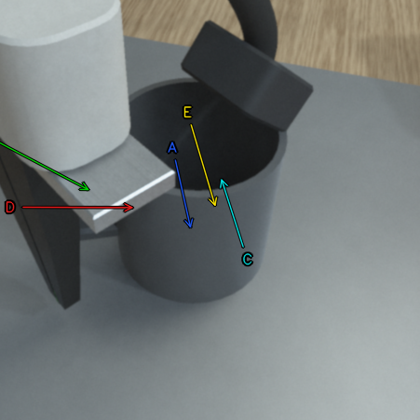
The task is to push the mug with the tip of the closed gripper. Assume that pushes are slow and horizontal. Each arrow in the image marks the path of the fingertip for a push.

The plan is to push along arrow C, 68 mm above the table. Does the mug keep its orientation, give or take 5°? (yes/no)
no
